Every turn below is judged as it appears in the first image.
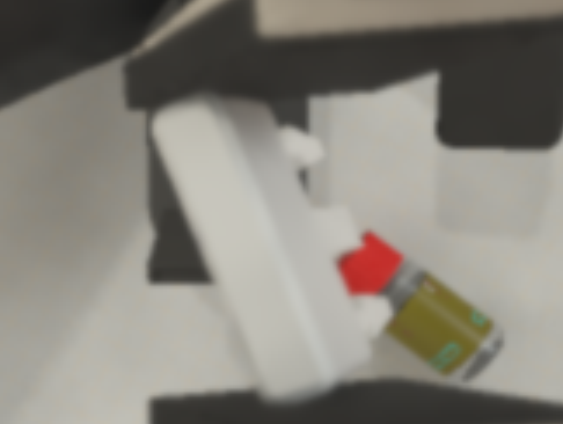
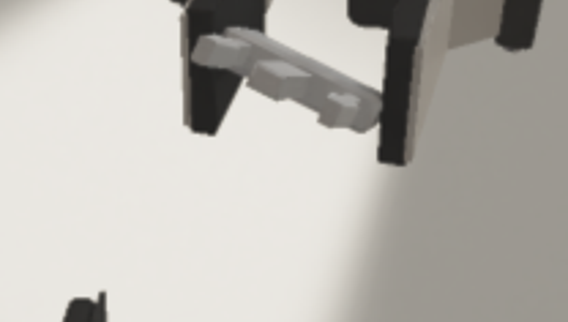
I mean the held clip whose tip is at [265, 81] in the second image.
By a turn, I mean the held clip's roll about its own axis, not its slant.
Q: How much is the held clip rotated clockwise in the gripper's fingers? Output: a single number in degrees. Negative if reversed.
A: -18
